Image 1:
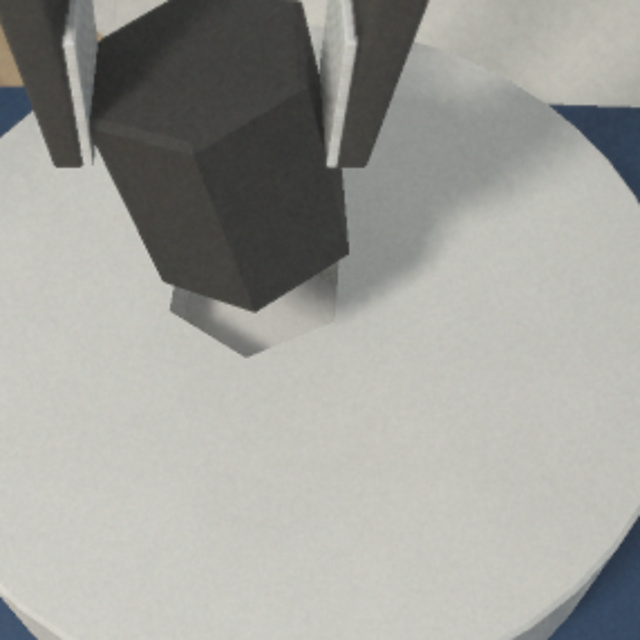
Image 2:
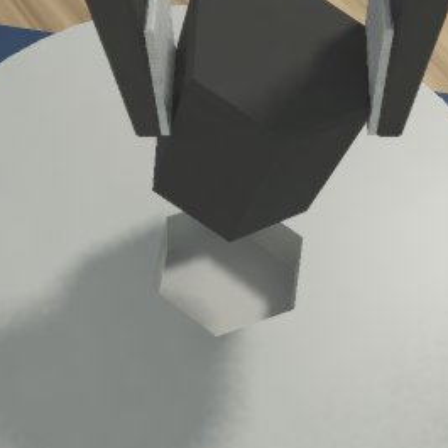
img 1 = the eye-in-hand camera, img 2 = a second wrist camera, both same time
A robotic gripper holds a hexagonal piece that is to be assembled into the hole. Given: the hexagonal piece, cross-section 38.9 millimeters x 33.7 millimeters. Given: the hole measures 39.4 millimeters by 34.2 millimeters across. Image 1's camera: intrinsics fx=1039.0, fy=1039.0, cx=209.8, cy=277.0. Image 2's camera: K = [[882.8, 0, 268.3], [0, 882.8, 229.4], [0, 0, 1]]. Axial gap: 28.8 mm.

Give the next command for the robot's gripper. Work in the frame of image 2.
Swing the hexagonal piece's top 10° left and 4° to the far side, pivoting on its bottom. Turn it 7° clockwise, as seen from its top. Shift the hexagonal piece 1.5 mm right and 9.0 mm to the near side. Then push it straight in.
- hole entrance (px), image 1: [255, 276]
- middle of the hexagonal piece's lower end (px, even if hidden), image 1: [255, 230]
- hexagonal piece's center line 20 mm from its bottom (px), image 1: [228, 155]
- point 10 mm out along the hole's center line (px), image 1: [253, 248]
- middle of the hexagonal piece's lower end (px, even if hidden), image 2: [231, 164]
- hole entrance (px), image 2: [229, 261]
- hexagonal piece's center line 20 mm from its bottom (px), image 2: [253, 115]
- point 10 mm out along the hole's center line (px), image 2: [231, 242]
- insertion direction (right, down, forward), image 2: [-0.08, 0.49, 0.87]
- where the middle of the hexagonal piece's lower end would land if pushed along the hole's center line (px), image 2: [225, 229]
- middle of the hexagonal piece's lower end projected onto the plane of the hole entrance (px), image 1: [261, 312]

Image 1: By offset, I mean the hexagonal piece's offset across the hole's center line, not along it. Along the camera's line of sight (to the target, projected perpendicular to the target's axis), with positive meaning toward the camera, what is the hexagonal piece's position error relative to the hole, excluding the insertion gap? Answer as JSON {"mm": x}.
{"mm": 9.1}
